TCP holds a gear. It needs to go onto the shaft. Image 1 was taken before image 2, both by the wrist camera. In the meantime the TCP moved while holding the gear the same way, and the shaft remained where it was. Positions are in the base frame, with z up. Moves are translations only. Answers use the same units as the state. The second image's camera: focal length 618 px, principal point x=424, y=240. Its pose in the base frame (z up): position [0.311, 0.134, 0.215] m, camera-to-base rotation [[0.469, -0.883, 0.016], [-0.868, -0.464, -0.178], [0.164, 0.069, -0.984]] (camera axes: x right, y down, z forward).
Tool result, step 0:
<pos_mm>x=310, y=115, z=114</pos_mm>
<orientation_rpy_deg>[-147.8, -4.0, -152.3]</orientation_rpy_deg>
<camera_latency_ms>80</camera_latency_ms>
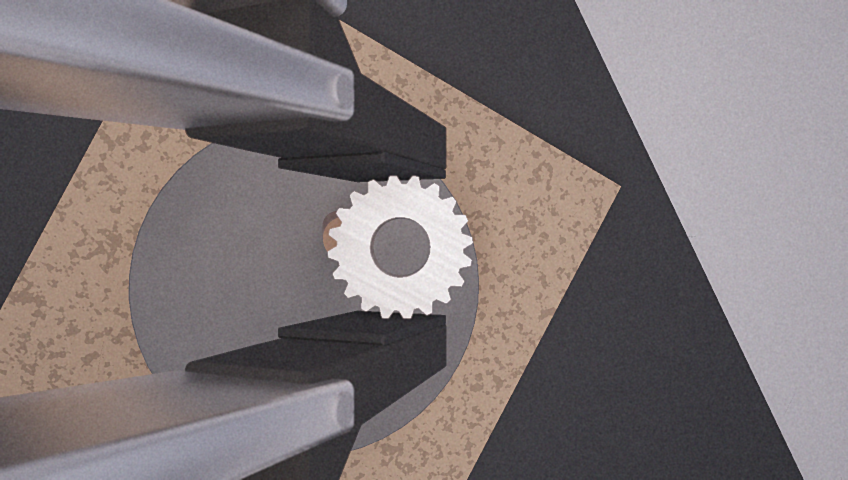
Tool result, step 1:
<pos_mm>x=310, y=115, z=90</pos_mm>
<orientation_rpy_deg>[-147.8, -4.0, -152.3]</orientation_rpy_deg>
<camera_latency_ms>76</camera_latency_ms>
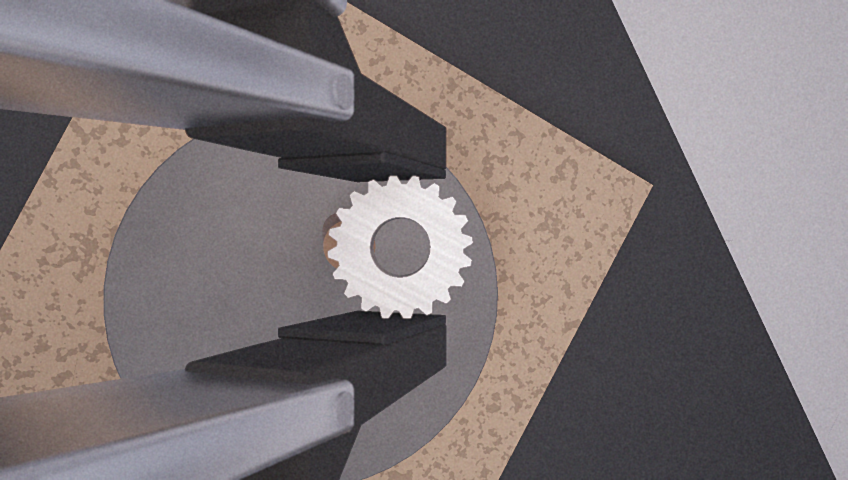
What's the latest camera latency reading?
76 ms
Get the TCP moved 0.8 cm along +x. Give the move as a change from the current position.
x=8, y=0, z=0
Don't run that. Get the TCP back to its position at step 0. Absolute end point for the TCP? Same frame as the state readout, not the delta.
x=310, y=115, z=114
